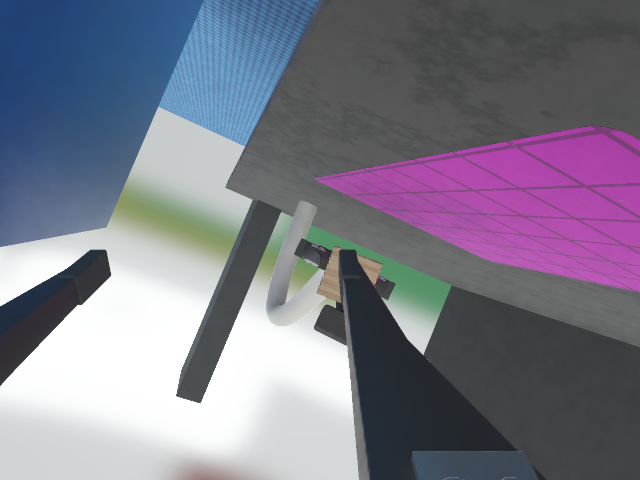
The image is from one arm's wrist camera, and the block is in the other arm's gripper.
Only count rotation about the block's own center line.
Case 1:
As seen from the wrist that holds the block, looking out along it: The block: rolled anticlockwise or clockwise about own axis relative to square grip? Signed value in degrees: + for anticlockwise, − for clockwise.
-5
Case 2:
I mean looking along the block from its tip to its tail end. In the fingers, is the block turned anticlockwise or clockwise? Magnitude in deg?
anticlockwise, 5°
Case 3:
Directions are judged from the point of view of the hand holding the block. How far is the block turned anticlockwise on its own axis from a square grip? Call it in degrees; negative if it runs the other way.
-5
